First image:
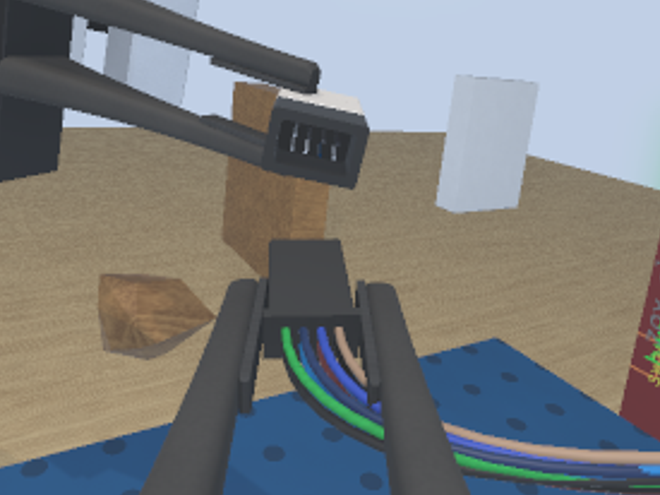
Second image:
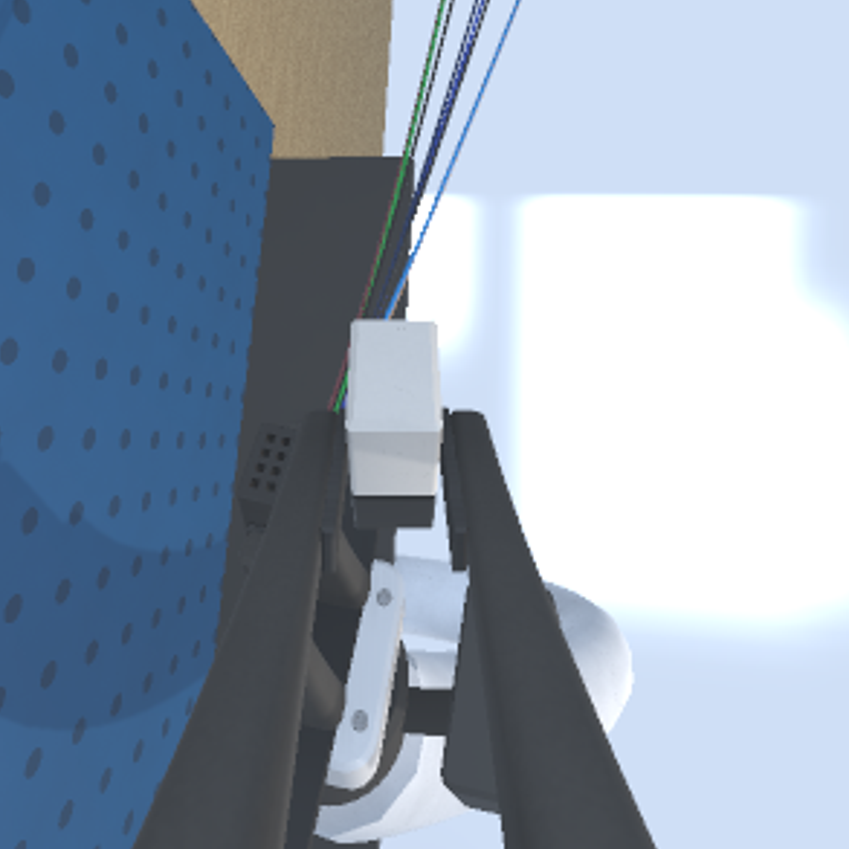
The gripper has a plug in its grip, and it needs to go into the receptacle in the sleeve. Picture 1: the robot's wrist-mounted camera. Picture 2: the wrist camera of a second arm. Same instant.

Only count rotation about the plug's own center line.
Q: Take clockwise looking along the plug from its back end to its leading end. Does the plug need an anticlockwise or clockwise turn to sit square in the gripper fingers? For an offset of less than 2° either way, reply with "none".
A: none
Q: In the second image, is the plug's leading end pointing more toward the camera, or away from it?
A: toward
